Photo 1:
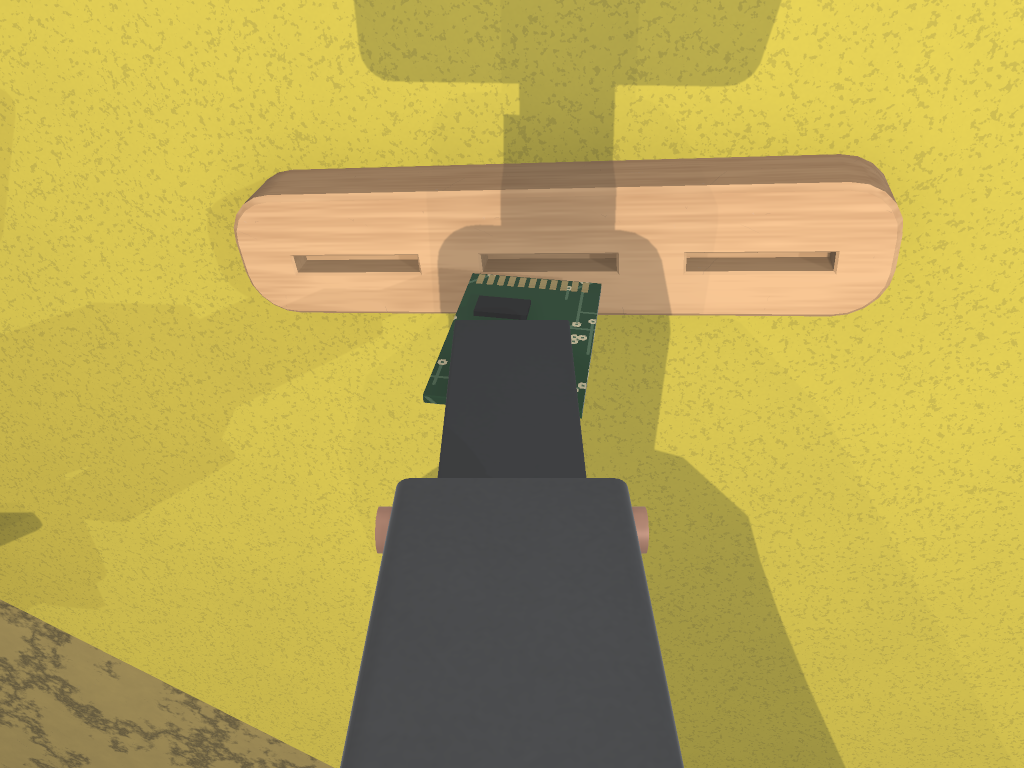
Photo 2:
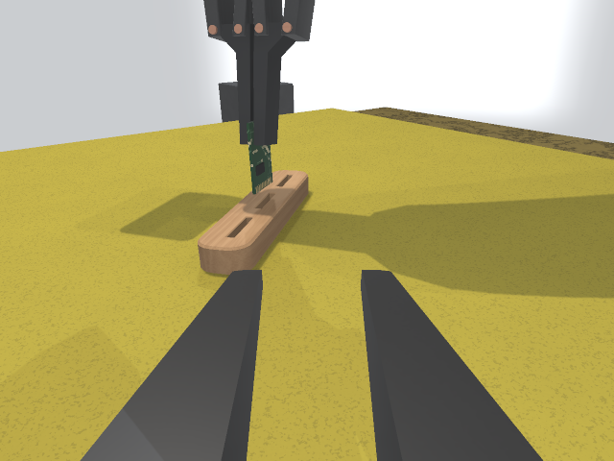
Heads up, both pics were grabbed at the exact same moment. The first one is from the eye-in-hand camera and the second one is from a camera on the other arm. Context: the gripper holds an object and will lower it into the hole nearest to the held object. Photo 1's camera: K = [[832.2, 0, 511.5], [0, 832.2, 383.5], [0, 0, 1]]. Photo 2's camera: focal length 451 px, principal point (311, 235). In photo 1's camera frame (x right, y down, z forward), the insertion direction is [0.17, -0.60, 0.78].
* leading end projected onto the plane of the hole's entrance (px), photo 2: (264, 200)
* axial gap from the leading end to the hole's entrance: 7.9 mm
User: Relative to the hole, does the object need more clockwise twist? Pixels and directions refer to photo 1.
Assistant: No.
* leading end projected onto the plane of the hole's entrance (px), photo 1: (542, 261)
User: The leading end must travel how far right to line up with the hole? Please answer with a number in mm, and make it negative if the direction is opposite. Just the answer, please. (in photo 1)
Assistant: 1.2
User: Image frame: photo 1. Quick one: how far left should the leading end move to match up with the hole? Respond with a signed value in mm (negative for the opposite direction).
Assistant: -1.2
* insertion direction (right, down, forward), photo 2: [0.02, 0.91, 0.41]
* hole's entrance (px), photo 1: (547, 264)
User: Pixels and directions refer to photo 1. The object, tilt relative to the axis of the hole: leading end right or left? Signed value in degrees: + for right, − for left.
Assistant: 0
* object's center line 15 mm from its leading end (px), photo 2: (261, 163)
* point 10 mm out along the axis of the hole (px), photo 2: (264, 184)
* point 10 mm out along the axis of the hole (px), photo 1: (540, 289)
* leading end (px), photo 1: (536, 281)
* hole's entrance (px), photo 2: (265, 200)
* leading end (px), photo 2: (263, 188)
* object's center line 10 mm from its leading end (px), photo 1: (529, 308)
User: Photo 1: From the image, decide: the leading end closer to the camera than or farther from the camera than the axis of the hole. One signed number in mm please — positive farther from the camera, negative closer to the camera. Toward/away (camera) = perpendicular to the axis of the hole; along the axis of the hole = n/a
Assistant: -0.3
